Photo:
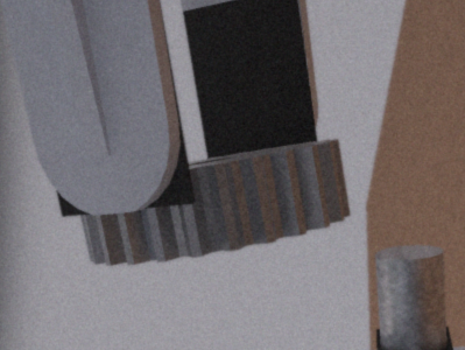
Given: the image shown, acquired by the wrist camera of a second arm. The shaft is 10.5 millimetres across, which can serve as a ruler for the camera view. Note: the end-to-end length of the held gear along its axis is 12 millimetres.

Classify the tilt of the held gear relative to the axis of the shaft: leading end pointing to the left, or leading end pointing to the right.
right
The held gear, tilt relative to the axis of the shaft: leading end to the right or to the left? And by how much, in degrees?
5 degrees right
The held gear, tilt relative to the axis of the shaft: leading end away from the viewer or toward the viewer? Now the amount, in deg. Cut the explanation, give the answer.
3 degrees toward
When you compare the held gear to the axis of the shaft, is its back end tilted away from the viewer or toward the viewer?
away
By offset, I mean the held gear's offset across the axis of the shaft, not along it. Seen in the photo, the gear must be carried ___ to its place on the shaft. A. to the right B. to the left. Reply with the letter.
A
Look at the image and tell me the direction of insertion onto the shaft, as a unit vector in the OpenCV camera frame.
[0.08, 0.97, 0.24]
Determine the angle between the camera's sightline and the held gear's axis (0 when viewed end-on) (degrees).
83
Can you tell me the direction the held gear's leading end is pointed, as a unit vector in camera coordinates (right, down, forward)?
[0.17, 0.97, 0.19]
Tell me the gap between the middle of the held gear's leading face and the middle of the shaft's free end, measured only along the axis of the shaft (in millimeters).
3.4
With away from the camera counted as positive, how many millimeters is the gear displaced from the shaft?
9.2 mm
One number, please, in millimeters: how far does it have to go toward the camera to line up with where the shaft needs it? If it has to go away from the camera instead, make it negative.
+9.2 mm
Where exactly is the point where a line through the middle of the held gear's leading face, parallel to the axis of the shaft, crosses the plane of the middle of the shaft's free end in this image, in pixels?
x=223, y=254
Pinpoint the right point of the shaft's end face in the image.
x=442, y=249
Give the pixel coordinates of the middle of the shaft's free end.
x=409, y=252
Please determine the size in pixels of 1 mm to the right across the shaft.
6.4
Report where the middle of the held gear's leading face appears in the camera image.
x=221, y=235
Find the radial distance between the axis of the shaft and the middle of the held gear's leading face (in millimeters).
31.3
